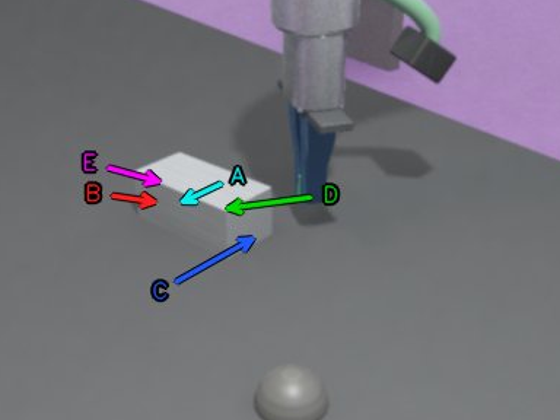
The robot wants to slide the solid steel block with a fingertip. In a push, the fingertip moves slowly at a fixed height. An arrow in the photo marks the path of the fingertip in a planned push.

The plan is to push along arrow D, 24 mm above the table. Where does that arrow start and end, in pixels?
From [310, 197] to [228, 208]

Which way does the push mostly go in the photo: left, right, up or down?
left

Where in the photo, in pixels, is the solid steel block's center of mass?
[202, 202]

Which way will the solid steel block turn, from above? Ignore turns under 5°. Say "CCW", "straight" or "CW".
CW
